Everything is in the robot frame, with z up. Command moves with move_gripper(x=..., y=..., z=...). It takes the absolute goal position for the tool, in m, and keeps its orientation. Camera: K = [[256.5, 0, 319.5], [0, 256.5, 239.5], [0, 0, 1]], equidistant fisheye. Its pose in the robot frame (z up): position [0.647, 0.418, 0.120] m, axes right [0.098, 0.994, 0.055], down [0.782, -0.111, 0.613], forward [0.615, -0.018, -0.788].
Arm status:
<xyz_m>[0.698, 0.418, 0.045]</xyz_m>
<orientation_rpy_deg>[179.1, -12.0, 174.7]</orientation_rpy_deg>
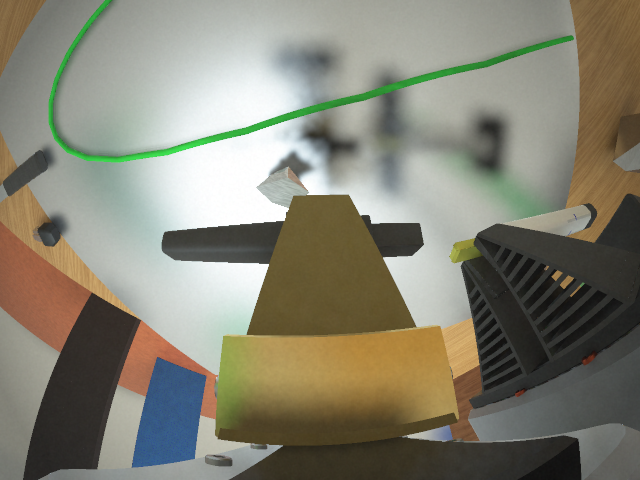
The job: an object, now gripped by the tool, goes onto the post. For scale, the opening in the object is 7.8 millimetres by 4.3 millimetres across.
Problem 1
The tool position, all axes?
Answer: [0.698, 0.418, 0.045]

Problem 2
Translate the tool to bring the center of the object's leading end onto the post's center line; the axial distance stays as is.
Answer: move_gripper(x=0.700, y=0.419, z=0.054)

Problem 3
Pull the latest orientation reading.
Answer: [179.1, -12.0, 174.7]
